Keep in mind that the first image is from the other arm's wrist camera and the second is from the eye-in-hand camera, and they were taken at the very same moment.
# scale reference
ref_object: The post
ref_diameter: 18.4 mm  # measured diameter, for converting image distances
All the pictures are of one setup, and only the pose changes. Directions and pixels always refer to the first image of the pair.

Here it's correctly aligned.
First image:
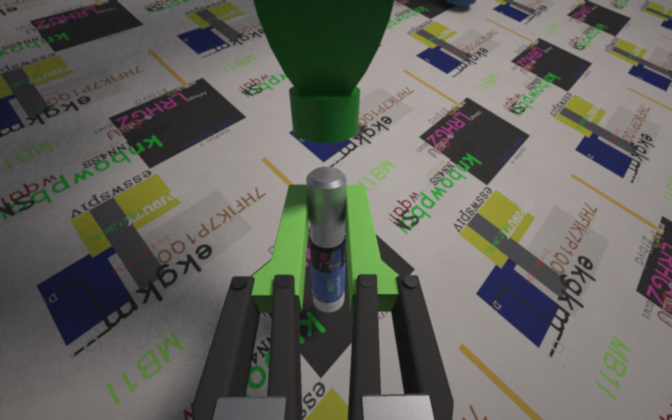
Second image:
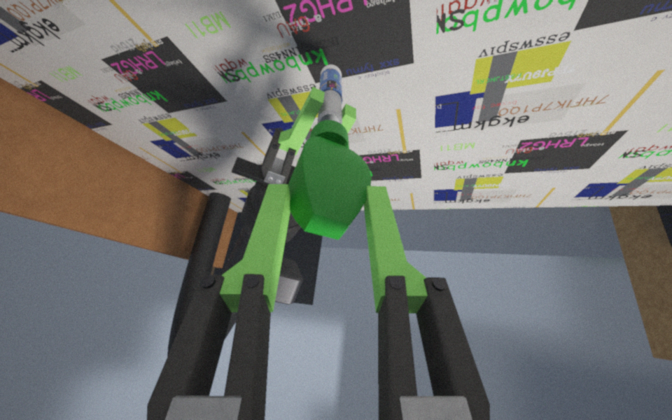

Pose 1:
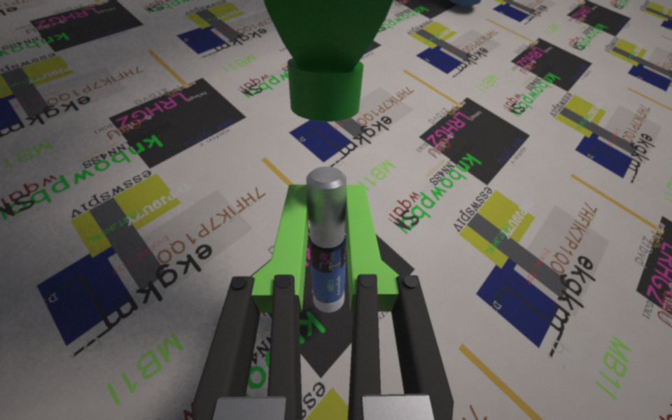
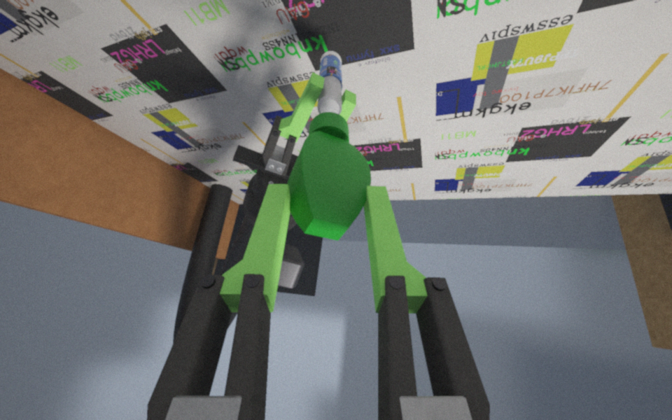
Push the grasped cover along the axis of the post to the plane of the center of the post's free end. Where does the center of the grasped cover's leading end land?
(326,174)
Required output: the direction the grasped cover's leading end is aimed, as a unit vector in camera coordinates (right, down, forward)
[-0.04, 0.74, 0.67]
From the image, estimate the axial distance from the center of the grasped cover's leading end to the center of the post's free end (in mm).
29 mm

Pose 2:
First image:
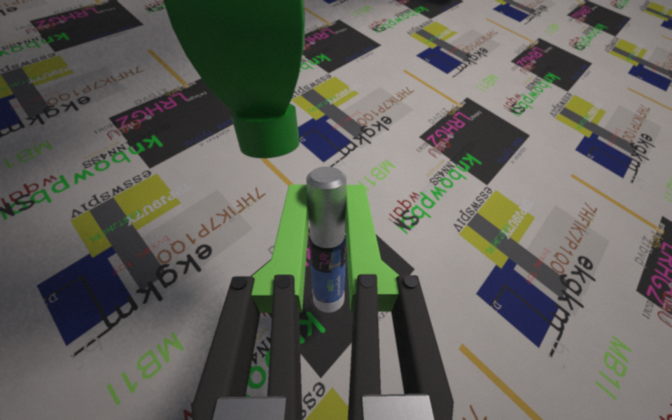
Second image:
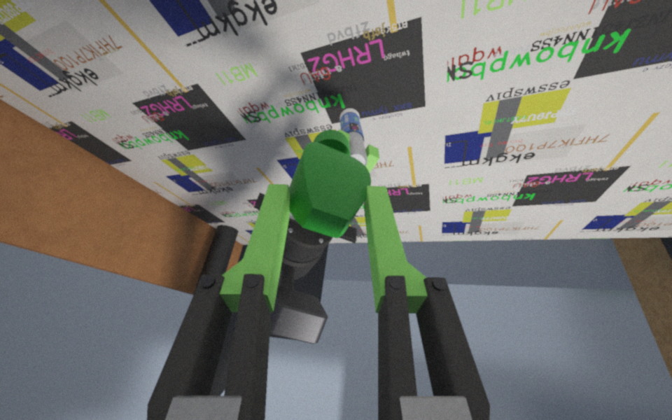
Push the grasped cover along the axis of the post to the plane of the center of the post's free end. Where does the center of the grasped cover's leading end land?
(273,166)
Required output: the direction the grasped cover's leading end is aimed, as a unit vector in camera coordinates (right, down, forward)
[0.02, 0.78, 0.62]
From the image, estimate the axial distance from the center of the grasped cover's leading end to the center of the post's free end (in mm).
11 mm

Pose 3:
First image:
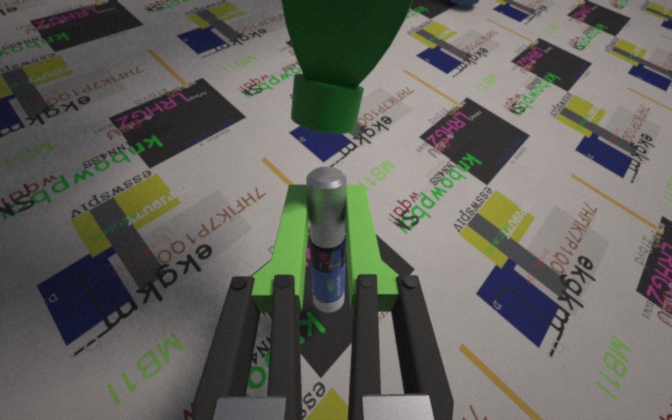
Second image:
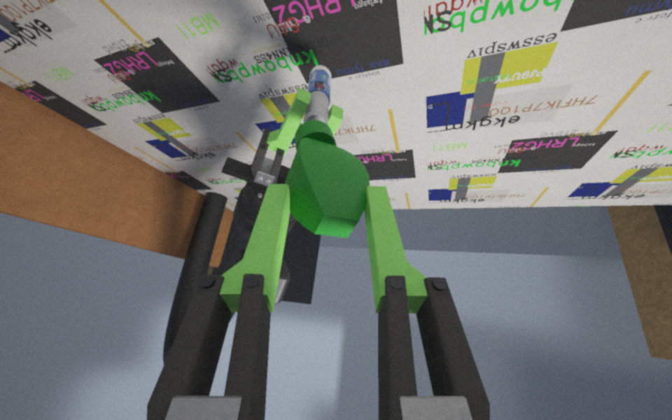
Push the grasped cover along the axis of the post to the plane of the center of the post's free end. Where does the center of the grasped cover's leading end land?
(324,172)
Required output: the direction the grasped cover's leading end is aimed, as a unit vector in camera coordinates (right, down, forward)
[-0.18, 0.82, 0.54]
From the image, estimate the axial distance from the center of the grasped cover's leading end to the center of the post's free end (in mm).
23 mm
